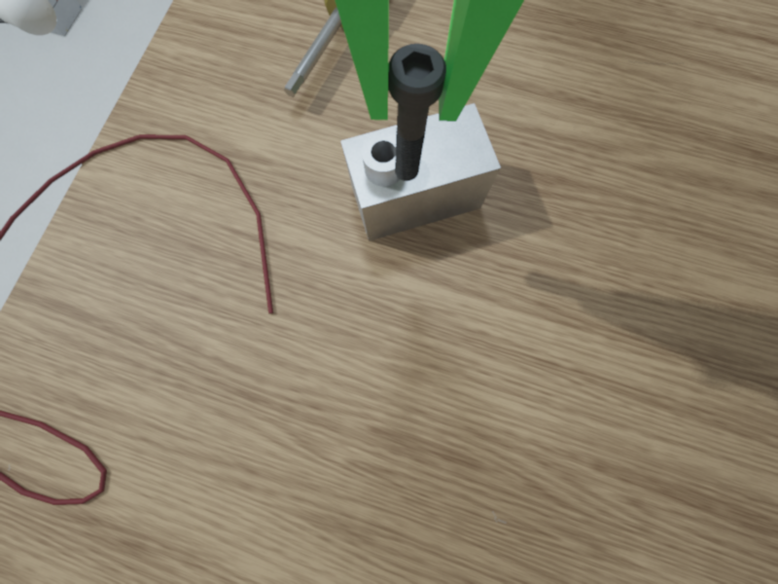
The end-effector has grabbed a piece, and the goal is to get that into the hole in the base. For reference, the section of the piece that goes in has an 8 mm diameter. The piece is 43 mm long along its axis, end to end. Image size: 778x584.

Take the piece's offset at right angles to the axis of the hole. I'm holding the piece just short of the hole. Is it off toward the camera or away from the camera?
It's off toward the camera.
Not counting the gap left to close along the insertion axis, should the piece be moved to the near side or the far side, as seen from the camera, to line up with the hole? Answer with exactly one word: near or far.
far
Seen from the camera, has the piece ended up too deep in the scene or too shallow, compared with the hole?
Too shallow
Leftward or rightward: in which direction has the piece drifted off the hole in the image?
Rightward
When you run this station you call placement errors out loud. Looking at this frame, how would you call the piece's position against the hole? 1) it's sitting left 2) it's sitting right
2
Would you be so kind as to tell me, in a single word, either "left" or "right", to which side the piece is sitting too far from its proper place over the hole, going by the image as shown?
right
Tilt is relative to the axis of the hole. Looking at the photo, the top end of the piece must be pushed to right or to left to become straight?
left
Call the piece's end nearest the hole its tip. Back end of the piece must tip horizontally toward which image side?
Left
